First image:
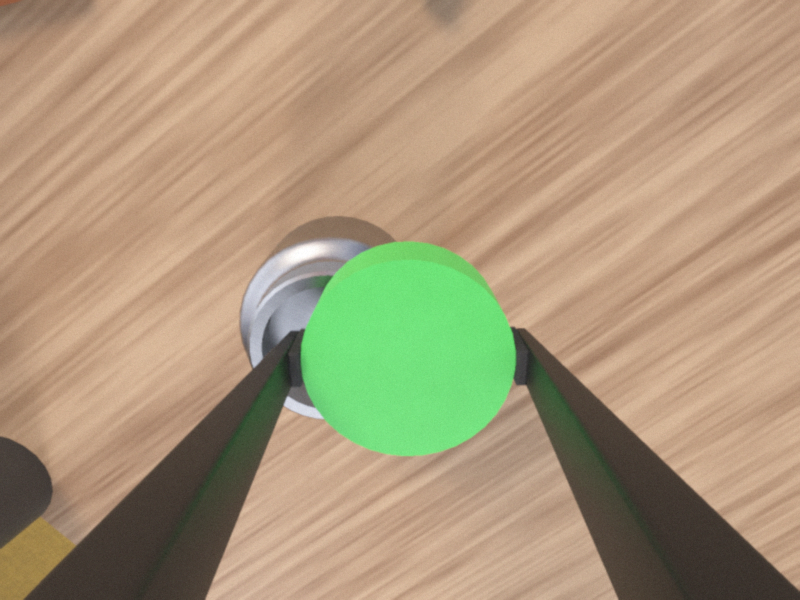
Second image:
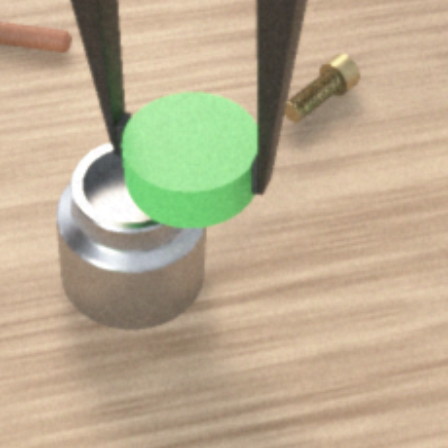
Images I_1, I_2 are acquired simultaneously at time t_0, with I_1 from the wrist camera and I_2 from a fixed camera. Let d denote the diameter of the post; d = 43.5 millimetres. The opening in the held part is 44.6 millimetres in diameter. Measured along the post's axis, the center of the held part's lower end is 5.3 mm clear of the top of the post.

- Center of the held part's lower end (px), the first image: [407, 332]
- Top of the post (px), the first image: [329, 350]
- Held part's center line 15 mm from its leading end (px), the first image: [407, 357]
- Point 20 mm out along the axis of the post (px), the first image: [322, 385]
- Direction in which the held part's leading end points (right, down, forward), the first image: [0.01, -0.31, 0.95]
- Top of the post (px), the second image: [131, 183]
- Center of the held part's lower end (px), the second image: [192, 178]
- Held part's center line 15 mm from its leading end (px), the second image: [191, 148]
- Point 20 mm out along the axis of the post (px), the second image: [131, 145]
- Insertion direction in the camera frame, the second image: [-0.04, 0.58, 0.81]
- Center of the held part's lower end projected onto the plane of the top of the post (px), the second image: [192, 188]
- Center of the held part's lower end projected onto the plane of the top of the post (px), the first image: [406, 325]

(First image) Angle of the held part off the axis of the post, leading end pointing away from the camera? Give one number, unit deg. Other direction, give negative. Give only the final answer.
0

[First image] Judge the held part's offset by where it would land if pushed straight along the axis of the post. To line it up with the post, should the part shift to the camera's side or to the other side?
the other side

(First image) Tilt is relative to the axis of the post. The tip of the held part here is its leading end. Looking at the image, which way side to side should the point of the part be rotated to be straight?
Left

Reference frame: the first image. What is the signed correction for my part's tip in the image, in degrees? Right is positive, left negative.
-4°

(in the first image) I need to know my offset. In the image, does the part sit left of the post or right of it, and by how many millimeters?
Right of it, 20 mm

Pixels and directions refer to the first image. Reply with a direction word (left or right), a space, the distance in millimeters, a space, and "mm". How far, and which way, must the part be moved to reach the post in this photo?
left 20 mm
